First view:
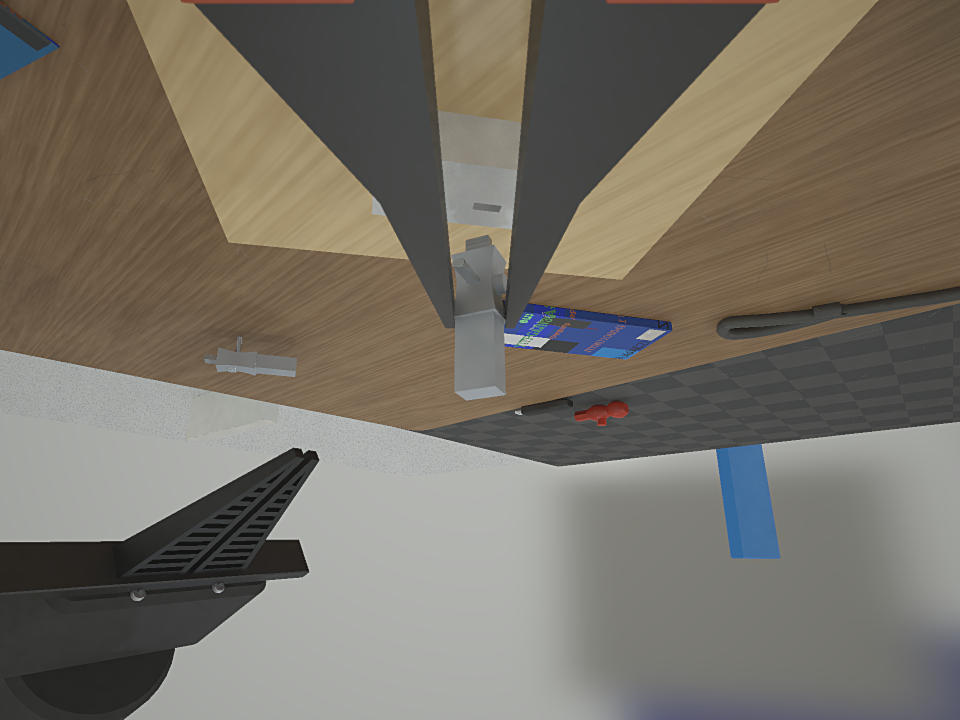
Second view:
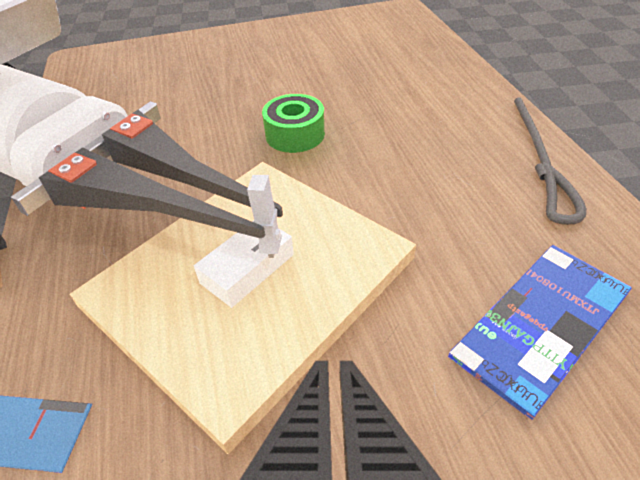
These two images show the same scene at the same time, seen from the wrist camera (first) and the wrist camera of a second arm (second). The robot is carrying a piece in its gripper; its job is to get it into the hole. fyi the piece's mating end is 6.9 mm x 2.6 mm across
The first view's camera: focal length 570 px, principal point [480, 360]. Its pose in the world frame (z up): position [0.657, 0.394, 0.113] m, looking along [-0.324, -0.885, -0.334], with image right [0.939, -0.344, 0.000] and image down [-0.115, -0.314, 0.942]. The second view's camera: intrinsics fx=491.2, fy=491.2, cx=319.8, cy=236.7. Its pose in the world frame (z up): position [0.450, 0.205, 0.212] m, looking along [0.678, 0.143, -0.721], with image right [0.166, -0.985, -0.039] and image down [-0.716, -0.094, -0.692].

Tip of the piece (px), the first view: [478, 239]
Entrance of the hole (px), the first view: [486, 207]
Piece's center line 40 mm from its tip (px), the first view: [480, 373]
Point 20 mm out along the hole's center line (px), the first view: [487, 275]
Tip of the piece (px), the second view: [272, 253]
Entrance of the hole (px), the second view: [257, 246]
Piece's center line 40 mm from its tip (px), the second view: [260, 191]
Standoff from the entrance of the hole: 2.8 mm
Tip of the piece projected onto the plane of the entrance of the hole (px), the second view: [273, 257]
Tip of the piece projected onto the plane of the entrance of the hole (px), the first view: [478, 230]
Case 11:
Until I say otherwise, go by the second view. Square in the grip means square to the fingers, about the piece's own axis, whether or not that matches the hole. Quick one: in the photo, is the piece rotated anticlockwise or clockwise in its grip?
It's rotated anticlockwise in its grip.
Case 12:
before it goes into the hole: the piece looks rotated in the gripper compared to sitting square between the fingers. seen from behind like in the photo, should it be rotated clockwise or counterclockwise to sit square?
clockwise
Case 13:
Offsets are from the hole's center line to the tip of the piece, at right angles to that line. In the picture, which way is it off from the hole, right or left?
right
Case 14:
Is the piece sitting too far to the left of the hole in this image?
No
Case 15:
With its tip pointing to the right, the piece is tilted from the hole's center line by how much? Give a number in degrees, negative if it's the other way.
1.6
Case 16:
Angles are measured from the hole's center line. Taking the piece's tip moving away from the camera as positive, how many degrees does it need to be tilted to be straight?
2.1°
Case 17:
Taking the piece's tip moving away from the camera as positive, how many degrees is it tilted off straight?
-2.1°
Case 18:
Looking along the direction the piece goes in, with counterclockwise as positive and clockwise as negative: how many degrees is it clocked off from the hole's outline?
33.8°
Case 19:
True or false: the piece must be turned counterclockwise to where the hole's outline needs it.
False
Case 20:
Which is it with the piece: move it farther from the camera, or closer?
Move it farther from the camera, 8.9 mm.
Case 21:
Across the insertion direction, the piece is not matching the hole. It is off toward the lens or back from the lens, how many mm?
Toward the lens, 8.9 mm.
